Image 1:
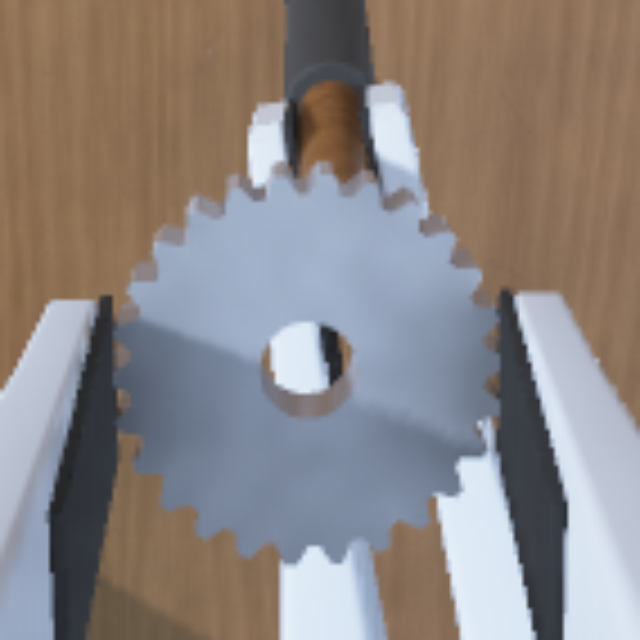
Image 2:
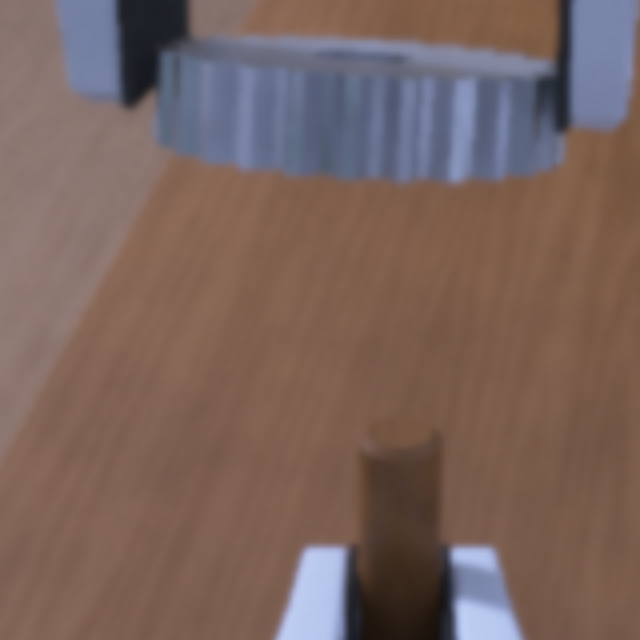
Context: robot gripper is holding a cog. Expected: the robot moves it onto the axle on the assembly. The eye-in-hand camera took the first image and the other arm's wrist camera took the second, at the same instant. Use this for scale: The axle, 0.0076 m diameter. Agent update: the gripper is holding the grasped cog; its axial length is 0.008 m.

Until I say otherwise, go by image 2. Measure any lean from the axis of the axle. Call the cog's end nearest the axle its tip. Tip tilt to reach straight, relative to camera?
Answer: 11° away from the camera.

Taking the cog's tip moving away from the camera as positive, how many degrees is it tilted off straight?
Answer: -11°

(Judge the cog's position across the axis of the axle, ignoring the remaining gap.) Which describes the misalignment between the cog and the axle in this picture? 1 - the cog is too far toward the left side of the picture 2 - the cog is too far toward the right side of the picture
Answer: 1

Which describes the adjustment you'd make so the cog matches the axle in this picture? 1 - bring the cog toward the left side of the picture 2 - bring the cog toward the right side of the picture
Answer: 2

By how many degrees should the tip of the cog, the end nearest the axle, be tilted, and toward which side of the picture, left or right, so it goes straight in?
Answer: 3° to the right

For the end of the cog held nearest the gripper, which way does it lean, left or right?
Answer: right

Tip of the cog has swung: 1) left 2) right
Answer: 1
